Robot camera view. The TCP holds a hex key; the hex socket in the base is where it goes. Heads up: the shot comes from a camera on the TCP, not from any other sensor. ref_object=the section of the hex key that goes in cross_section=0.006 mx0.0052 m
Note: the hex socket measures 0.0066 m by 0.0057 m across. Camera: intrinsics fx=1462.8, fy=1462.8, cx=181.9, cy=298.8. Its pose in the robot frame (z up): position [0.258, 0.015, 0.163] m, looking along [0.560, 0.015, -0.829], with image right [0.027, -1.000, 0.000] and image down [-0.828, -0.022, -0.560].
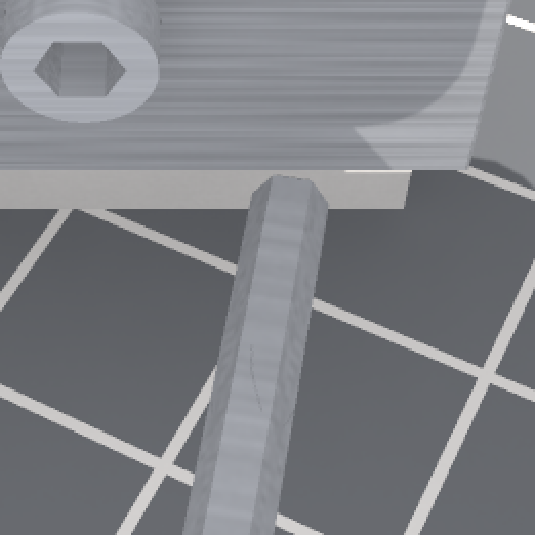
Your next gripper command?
Swing the hex key's back end 11° right, pivoting on its tip. Shift the hex key 0.0156 m left and 0.0124 m towards the camera. Then push it straight in.

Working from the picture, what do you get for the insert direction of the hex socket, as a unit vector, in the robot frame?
[1.00, 0.03, 0.00]

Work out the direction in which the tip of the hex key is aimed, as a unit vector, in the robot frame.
[0.99, -0.16, 0.02]

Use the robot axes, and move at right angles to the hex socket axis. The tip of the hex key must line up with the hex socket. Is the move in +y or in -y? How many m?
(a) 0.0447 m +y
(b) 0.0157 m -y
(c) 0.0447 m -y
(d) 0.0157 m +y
d

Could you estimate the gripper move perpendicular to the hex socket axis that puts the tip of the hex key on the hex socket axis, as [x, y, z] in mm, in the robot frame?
[-0.4, 15.7, 12.3]

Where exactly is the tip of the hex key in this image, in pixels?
[291, 195]

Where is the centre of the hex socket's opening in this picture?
[79, 70]

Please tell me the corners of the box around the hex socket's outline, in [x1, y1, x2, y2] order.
[35, 41, 123, 97]

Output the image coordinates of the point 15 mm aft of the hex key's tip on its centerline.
[260, 358]

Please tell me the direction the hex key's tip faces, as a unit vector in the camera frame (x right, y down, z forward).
[0.19, -0.82, 0.54]

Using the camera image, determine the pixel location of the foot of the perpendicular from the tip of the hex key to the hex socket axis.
[79, 86]

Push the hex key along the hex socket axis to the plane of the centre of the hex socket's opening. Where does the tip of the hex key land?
[290, 179]
